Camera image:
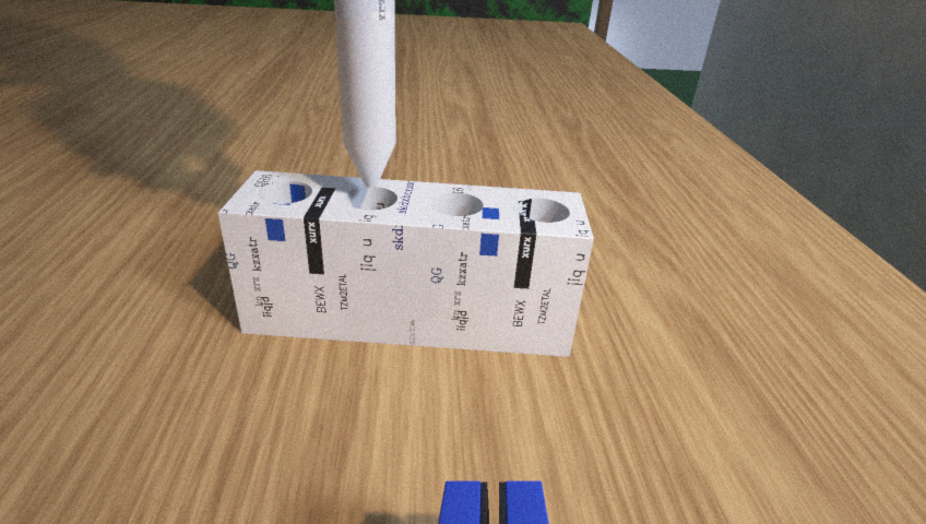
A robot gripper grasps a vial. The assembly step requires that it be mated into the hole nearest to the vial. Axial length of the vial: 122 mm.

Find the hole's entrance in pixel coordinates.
(371, 198)

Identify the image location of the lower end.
(371, 184)

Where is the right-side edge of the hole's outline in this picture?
(397, 197)

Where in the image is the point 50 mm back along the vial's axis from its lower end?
(366, 49)

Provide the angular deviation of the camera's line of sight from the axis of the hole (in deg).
64 deg

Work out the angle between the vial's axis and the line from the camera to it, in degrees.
65 deg

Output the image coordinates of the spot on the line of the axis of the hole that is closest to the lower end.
(370, 184)

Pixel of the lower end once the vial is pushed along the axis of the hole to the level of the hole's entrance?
(371, 198)

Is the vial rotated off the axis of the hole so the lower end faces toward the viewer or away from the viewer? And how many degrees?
0 deg

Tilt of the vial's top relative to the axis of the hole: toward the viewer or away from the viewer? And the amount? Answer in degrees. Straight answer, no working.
0 deg

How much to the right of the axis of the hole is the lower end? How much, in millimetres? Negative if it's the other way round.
0
